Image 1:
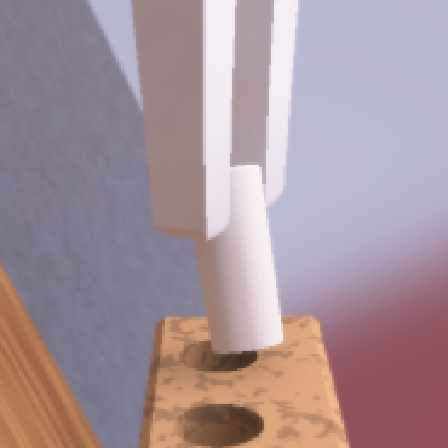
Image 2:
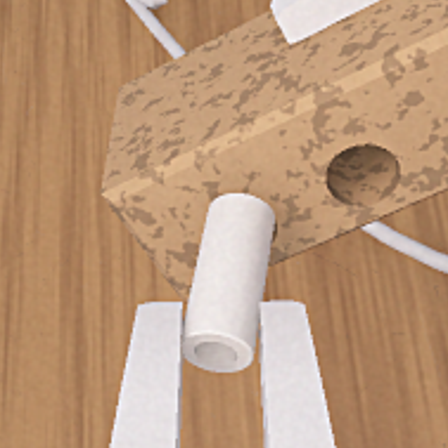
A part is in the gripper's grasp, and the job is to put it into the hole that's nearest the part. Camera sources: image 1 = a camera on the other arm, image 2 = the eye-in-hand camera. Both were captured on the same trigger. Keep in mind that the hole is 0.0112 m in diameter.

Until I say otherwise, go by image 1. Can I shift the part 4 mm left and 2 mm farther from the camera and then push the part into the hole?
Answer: Not yet. Swing the part's tail end 8 degrees right and 15 degrees closer to the camera, pivoting on its tip. Then make that move, and guide it straight in.
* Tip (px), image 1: x=247, y=345
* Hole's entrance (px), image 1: x=218, y=355
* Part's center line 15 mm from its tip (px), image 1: x=232, y=237
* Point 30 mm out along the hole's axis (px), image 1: x=214, y=142
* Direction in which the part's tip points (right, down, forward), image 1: [0.14, 0.97, 0.19]
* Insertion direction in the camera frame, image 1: [0.00, 0.90, 0.44]
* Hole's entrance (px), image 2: x=241, y=230
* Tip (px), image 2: x=241, y=215
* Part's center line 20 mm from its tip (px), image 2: x=220, y=327
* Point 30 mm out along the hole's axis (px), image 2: x=246, y=371
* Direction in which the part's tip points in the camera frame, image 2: [0.16, -0.72, 0.68]
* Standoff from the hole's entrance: 2 mm
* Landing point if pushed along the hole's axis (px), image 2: x=241, y=205
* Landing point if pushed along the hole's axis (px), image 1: x=247, y=361

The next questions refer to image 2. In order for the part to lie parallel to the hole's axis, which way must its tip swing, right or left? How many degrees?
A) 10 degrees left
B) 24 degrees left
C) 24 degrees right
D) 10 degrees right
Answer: A

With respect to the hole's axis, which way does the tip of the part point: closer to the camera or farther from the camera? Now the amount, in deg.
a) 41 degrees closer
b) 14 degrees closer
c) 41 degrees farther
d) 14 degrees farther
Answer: b

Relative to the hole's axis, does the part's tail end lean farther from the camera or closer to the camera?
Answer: Farther
